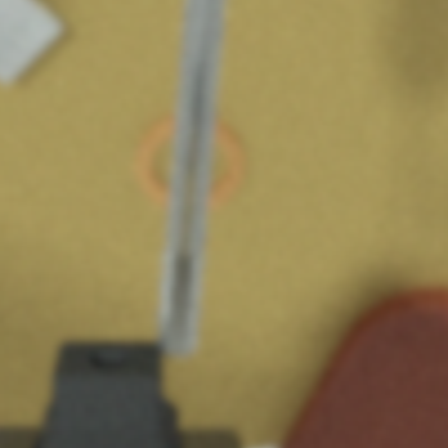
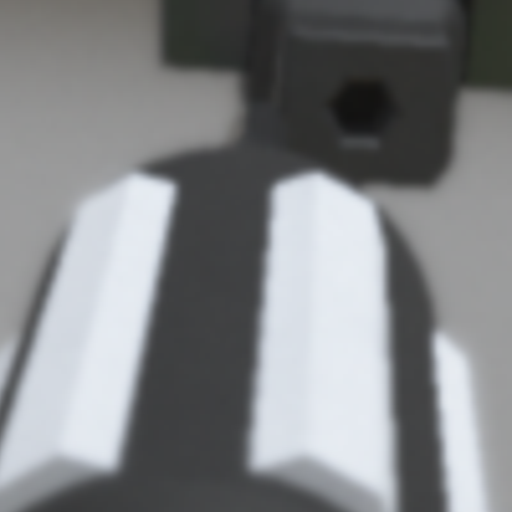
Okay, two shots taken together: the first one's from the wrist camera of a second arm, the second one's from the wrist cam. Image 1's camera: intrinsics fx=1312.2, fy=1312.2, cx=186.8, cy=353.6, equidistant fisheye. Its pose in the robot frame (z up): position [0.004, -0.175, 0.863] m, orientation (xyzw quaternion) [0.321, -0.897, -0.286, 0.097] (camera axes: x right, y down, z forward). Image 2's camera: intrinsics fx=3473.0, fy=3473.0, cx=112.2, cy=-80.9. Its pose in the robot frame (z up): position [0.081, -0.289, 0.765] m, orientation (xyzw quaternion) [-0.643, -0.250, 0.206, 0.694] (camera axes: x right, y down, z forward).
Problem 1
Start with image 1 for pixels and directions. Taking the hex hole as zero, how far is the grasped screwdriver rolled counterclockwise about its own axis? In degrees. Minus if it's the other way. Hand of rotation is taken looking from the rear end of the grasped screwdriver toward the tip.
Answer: -2.2
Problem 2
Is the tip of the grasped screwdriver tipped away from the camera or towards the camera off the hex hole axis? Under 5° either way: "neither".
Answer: neither
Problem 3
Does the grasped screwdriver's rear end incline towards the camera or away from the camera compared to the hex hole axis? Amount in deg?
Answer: 1.4° towards
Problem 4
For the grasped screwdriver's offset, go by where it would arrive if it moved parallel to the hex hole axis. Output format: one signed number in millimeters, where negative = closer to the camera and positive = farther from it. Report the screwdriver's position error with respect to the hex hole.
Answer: 1
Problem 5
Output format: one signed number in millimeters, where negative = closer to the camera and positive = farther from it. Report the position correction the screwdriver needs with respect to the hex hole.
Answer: -1
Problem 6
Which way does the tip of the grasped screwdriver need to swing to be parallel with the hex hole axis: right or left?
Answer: right
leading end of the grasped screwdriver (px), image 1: (176, 350)
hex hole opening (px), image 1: (109, 357)
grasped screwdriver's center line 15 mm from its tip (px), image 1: (189, 195)
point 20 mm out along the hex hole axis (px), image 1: (108, 144)
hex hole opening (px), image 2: (362, 111)
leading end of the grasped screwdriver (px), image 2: (258, 127)
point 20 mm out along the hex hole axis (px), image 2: (387, 198)
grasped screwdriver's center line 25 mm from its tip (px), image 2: (246, 228)
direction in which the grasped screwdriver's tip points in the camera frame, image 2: [0.07, -0.15, 0.99]
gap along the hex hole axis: 0 mm
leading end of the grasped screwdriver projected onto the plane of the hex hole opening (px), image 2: (258, 126)
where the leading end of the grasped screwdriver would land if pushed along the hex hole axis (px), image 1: (176, 352)
